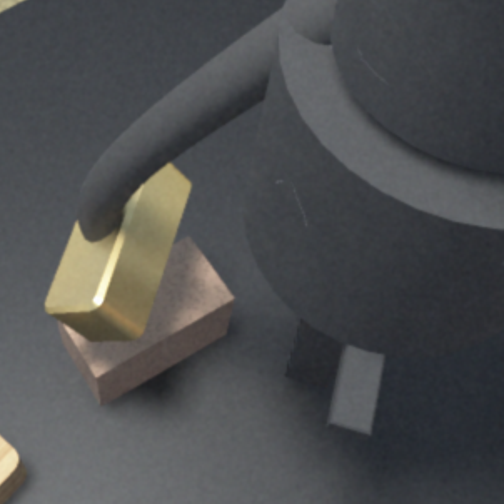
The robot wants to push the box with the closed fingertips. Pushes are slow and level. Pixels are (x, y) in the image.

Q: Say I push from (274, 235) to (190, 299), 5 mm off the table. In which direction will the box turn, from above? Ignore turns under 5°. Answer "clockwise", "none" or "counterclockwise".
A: none
